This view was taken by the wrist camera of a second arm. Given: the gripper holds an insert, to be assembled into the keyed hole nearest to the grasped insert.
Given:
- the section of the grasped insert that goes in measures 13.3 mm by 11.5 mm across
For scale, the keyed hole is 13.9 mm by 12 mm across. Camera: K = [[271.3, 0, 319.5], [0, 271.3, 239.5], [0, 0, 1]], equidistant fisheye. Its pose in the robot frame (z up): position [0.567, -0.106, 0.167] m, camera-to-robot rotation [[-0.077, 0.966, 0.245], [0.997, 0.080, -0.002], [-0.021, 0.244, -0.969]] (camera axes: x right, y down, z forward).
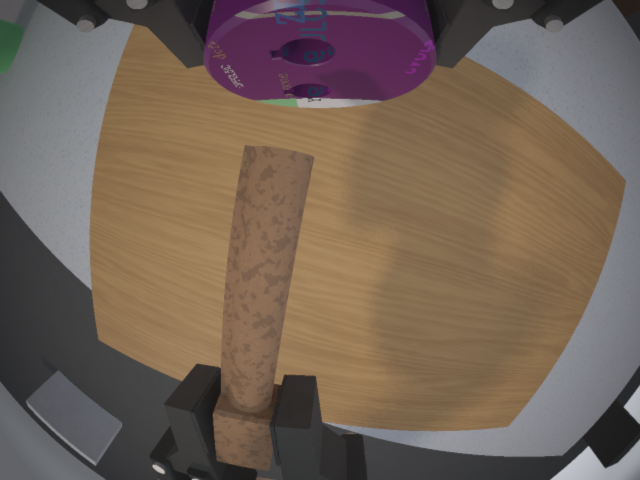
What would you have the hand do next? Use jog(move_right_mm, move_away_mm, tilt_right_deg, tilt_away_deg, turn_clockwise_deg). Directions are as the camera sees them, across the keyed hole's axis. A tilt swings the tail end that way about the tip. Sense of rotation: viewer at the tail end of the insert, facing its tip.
jog(4.2, 2.7, 11, -5, -3)
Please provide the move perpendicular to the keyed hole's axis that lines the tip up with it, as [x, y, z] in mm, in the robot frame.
[0.0, 3.9, -3.1]
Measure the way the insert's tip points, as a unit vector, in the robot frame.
[-0.99, 0.12, -0.04]
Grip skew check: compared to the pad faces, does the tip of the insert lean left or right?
right
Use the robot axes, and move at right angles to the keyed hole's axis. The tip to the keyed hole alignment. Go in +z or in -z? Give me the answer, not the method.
-z
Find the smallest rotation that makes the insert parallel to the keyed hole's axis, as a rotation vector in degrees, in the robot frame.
[-1, -3, 11]
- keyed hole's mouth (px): [307, 53]
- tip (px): [284, 151]
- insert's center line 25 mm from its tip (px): [263, 275]
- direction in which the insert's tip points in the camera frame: [0.19, -0.96, -0.20]
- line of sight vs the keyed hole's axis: 58.8°
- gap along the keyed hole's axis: 23.4 mm
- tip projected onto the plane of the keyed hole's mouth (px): [287, 47]
